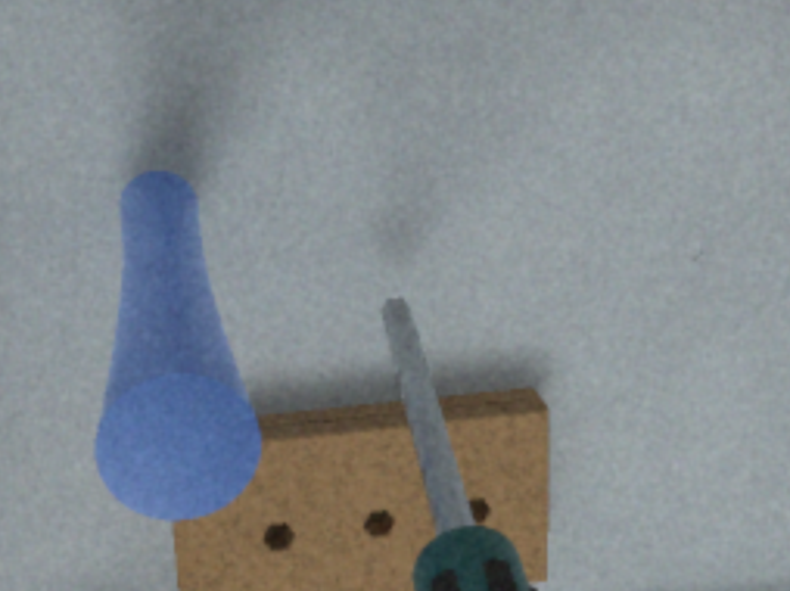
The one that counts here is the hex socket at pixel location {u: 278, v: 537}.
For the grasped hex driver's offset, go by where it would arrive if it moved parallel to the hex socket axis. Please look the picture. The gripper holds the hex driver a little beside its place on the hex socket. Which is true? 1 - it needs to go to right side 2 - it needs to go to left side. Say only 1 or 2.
2
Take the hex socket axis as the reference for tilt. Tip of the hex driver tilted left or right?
Right
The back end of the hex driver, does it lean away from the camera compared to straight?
Yes
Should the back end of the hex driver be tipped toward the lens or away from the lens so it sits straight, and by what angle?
Toward the lens, 4°
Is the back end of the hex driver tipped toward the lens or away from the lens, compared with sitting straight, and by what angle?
Away from the lens, 4°
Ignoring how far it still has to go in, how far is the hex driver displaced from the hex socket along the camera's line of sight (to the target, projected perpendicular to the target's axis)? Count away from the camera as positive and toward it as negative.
-31.0 mm
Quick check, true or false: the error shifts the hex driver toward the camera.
True
